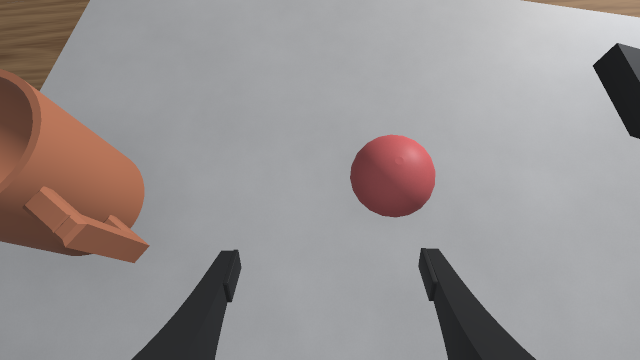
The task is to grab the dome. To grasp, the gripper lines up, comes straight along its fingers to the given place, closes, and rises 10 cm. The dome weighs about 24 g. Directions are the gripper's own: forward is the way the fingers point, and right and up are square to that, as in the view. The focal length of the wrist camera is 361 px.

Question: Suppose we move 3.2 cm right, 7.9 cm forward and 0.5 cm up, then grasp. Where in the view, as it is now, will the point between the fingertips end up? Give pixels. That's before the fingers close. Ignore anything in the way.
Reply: (381, 158)

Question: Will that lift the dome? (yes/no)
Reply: no

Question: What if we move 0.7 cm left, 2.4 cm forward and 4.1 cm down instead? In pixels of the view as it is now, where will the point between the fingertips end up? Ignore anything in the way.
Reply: (315, 284)

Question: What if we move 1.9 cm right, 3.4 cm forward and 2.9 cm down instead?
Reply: (364, 254)

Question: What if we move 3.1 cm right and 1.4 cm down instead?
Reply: (400, 282)

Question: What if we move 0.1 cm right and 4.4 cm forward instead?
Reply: (330, 199)

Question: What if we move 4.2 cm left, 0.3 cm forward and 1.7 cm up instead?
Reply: (224, 220)

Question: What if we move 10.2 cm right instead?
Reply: (579, 255)

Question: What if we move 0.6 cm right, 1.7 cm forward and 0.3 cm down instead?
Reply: (341, 235)

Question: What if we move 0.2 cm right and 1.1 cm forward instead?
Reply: (333, 240)
